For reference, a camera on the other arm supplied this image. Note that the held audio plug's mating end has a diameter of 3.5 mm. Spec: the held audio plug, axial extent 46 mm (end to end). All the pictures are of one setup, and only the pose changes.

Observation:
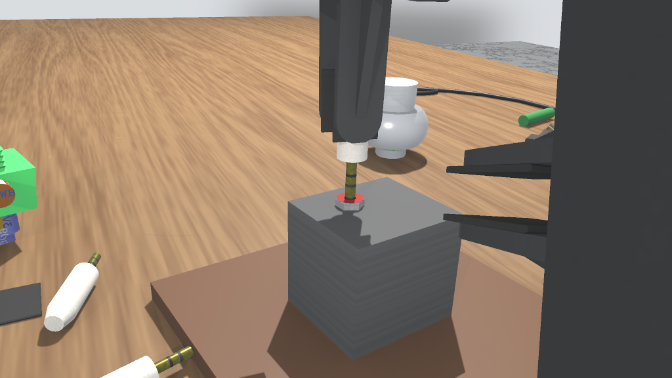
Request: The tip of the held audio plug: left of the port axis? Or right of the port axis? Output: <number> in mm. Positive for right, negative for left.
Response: 0.0

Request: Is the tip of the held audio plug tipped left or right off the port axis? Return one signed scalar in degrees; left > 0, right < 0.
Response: 0
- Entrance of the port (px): [350, 197]
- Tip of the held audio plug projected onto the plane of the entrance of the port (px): [350, 197]
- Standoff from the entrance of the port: 0.2 mm

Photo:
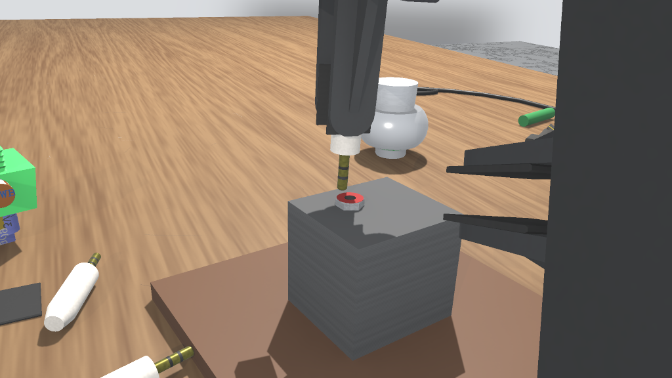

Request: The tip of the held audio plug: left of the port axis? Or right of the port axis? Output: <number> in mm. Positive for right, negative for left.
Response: -2.8

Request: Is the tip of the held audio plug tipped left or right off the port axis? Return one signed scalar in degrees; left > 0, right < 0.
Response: 2
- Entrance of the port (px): [350, 197]
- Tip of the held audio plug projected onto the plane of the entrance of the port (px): [341, 189]
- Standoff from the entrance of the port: 0.2 mm

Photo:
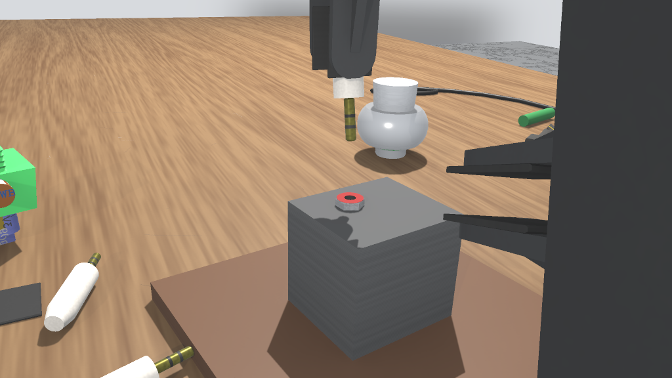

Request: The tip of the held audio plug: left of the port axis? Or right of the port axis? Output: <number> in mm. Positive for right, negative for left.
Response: -0.5

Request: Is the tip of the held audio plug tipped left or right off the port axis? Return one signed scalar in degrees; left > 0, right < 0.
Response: -5
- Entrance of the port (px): [350, 197]
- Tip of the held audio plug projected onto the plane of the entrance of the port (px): [348, 191]
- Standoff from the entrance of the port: 18.1 mm

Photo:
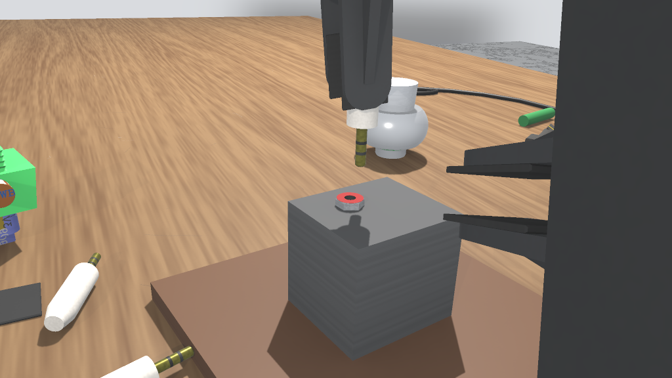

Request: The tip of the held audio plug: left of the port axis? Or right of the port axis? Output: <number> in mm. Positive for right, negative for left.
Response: 2.8

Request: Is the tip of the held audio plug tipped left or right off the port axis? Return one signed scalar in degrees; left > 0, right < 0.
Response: 0
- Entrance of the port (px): [350, 197]
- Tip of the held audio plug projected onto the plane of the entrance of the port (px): [358, 196]
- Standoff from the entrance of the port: 10.9 mm

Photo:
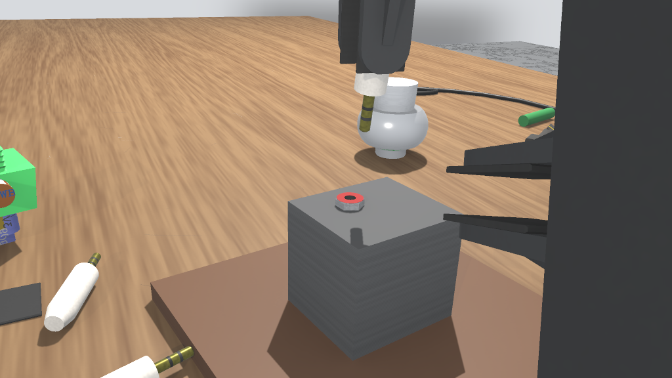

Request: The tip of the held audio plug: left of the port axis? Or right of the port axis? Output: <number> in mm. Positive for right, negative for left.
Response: 3.5

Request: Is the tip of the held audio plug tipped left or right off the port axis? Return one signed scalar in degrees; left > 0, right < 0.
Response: 4
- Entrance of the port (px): [350, 197]
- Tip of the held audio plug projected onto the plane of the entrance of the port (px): [360, 196]
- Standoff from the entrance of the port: 22.8 mm

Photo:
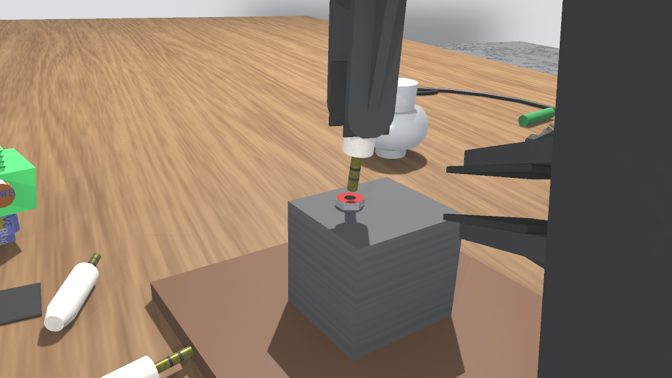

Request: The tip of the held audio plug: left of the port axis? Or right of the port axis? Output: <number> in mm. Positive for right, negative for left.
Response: 0.5

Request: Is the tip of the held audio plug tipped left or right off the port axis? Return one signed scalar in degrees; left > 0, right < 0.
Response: 5
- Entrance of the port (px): [350, 197]
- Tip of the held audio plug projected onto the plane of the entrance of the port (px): [351, 199]
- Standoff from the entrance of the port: 3.3 mm

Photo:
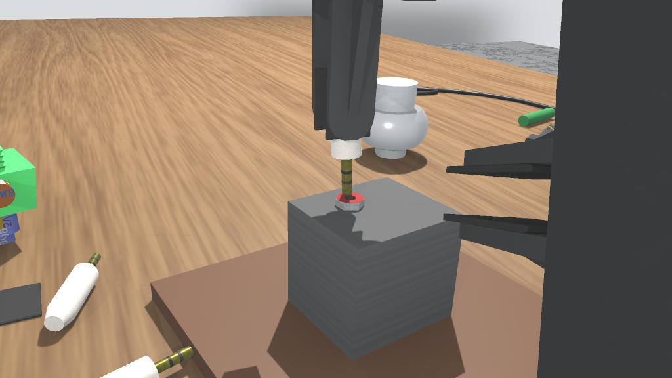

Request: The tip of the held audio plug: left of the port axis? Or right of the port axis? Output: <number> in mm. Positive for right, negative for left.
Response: -1.1

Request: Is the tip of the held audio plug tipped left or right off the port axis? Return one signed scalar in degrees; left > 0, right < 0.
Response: -3
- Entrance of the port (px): [350, 197]
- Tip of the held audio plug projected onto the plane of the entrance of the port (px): [347, 194]
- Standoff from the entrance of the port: 0.2 mm

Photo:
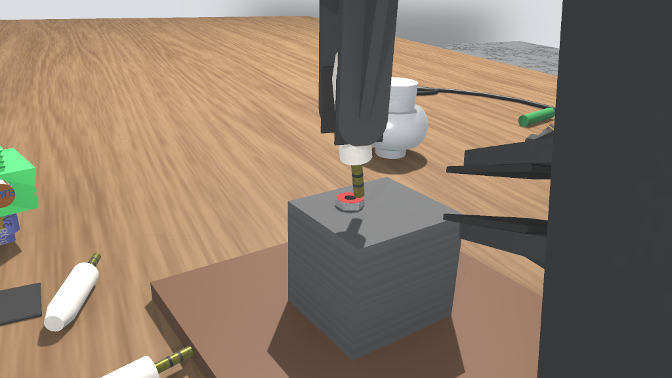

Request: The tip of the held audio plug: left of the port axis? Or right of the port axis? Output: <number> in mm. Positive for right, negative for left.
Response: 2.9

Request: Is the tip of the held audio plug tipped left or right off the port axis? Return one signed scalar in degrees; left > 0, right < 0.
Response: -6
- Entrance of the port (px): [350, 197]
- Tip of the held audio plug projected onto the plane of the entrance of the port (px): [358, 206]
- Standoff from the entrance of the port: 3.6 mm
